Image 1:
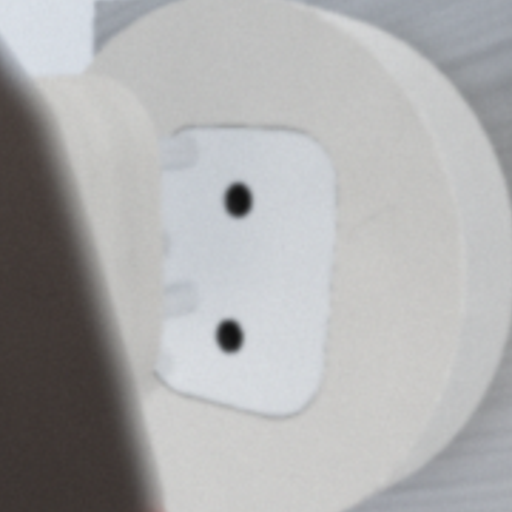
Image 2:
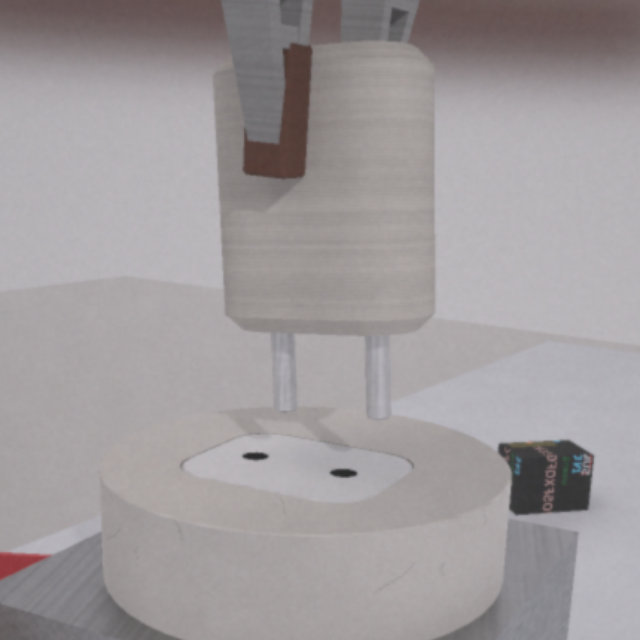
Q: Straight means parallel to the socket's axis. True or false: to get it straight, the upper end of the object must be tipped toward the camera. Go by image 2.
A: True
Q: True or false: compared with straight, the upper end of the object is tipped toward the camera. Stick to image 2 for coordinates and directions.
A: False
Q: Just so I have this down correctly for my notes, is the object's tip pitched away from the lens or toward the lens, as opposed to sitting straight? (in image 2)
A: Toward
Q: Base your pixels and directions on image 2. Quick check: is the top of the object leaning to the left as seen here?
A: Yes.
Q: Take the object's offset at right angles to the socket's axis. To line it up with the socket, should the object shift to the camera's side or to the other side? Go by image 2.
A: the other side
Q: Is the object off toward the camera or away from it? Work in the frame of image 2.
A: toward
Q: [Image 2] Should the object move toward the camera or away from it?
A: away
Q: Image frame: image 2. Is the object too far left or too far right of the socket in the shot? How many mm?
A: Right, 5.8 mm
